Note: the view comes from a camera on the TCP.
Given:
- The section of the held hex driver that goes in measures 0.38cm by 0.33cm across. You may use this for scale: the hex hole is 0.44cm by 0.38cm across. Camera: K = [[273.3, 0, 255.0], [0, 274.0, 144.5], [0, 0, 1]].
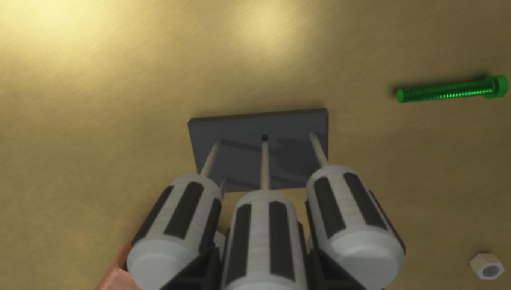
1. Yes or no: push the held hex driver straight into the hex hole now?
No. Roll the held hex driver 5° counterclockwise, as seen from its back end. Then guide it straight in.
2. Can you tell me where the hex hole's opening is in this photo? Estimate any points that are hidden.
(265, 137)
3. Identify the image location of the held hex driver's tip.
(265, 145)
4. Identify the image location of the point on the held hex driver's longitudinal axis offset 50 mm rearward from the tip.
(264, 199)
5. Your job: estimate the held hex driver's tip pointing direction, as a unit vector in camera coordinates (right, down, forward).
[0.03, -0.40, 0.92]
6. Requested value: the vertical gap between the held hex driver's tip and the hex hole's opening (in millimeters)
10.3 mm
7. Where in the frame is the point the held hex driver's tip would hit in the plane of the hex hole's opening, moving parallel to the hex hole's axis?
(265, 137)
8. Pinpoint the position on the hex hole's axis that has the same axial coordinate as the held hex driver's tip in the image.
(264, 145)
